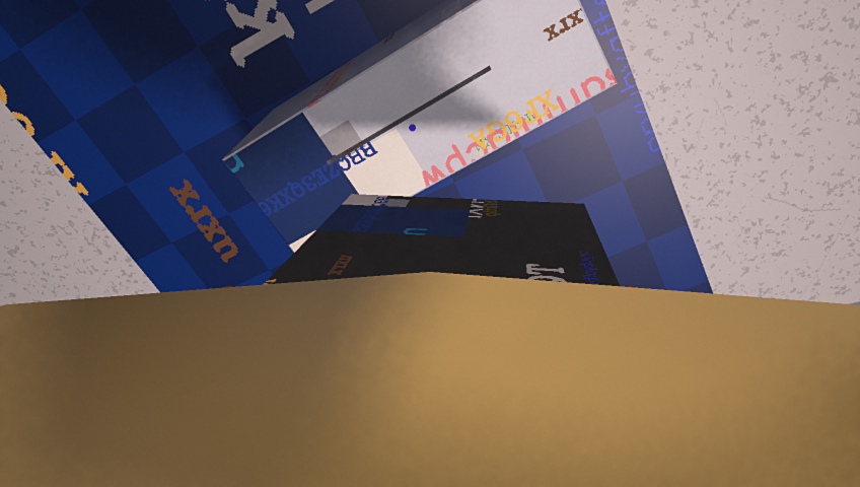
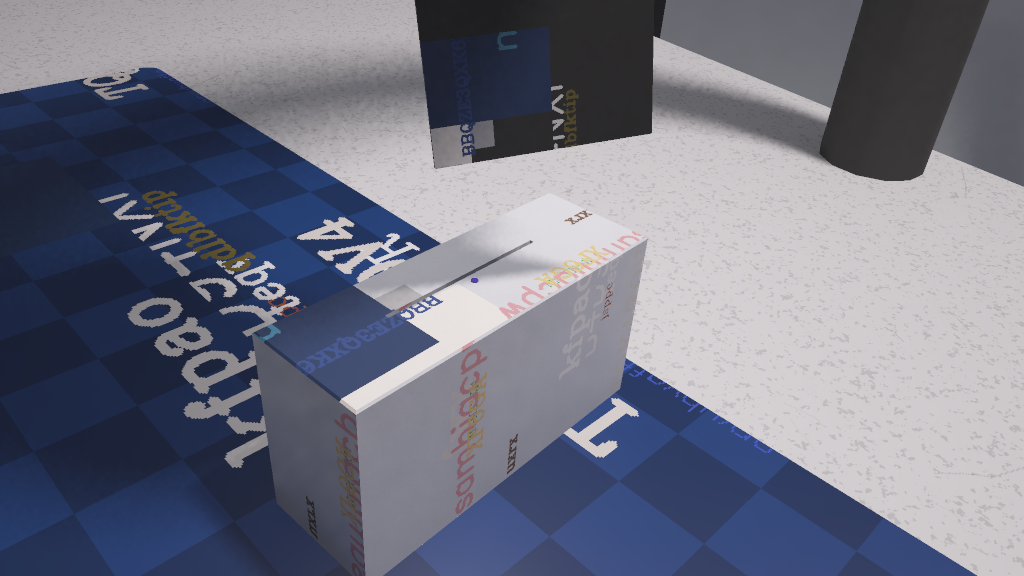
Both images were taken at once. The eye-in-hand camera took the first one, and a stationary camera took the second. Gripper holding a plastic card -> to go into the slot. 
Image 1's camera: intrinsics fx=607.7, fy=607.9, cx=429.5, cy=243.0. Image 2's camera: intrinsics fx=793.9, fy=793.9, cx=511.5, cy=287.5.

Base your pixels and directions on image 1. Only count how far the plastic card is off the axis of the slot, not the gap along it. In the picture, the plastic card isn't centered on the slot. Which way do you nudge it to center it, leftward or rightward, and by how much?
Leftward, 16.7 mm
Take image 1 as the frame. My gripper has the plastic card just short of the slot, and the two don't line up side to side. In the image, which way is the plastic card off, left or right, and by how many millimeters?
Right, 16.7 mm
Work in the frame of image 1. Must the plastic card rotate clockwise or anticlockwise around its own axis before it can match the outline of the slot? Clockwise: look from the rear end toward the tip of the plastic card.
Anticlockwise
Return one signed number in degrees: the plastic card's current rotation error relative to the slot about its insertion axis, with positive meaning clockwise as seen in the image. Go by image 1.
31
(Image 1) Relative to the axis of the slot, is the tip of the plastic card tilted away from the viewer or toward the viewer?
Away
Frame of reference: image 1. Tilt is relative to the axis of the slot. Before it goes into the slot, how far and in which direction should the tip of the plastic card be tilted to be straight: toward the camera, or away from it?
7° toward the camera
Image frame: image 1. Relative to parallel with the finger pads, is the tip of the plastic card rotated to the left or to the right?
Right
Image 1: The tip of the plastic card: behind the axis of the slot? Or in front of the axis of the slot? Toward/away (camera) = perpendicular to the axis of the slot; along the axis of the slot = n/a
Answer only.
Behind
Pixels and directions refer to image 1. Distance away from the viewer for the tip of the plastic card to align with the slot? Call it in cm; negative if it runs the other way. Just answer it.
-0.79
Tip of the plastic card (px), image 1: (465, 200)
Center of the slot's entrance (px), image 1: (405, 117)
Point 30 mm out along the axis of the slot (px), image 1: (398, 150)
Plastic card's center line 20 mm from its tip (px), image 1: (458, 225)
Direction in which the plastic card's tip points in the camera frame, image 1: [0.12, -0.33, 0.94]
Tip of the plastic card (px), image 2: (546, 150)
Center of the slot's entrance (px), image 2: (465, 275)
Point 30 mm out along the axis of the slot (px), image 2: (469, 173)
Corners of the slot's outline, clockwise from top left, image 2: (388, 313), (527, 241), (531, 243), (391, 316)
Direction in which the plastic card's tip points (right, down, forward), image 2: [0.07, 0.88, 0.47]
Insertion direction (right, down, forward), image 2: [-0.07, 0.83, 0.56]
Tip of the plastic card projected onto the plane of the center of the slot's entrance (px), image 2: (533, 287)
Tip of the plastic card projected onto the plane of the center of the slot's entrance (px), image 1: (462, 148)
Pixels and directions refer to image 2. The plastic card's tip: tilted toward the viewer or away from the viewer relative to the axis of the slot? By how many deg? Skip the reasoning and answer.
5 deg toward
